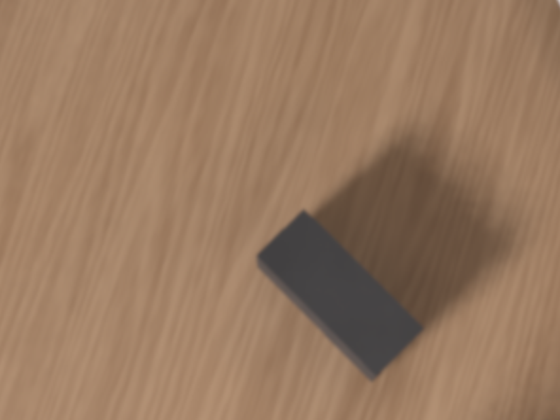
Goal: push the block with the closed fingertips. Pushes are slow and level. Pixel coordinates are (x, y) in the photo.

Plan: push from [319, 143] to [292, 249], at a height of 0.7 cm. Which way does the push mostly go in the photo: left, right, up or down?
down

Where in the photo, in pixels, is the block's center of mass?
[338, 296]

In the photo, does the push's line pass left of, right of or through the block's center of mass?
Left of it

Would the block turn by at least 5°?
Yes.
